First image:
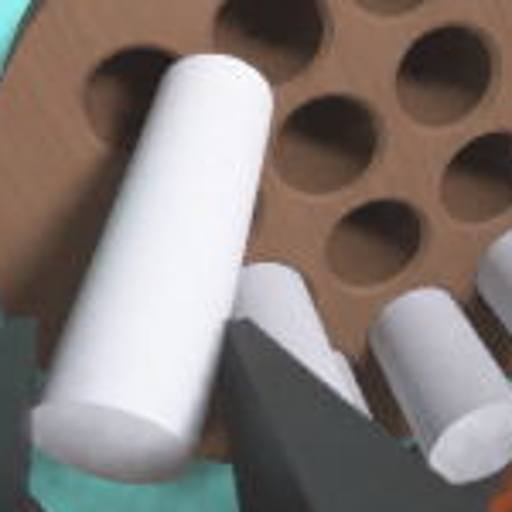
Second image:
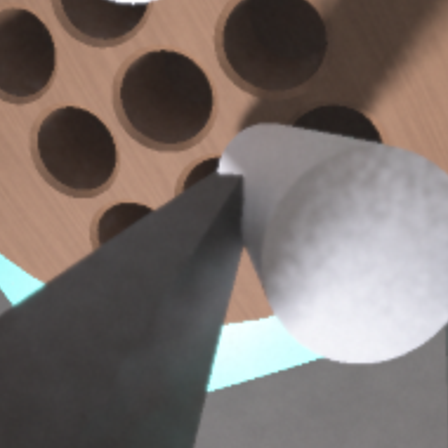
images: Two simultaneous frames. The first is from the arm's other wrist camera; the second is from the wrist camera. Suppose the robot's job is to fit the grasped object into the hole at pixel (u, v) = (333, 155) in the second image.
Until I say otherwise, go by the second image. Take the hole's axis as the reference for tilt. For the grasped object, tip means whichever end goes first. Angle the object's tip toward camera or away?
toward

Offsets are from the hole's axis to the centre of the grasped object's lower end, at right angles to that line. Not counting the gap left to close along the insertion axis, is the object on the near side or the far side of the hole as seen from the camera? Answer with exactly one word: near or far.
far

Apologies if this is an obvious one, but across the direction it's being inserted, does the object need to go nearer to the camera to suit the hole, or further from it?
nearer

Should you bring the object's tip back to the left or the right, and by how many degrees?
The right, 12°

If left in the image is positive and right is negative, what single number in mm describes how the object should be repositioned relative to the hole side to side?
-16.0 mm

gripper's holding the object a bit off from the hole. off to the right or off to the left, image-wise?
to the left

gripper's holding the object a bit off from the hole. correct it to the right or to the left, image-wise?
to the right
